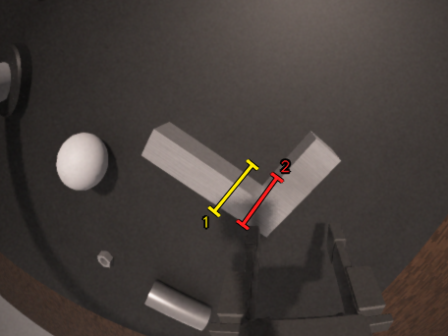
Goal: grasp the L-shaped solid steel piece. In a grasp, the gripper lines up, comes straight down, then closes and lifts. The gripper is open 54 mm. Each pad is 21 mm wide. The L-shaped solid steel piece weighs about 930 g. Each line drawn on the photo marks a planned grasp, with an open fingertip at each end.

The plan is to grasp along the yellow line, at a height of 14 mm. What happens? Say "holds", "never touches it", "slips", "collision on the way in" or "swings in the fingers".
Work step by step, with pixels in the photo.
Open fingertips: (214, 211) and (252, 164)
Way in: clear.
The fingers overlap it by 14 mm from their tips.
Width at the pads: 24 mm
Once gripped, the pads press on it head-on.
Weight: about 930 g
Center of mass: (243, 176), 14 mm horizontally from the middle of where it's gripped
The pads can hold that.
Answer: holds
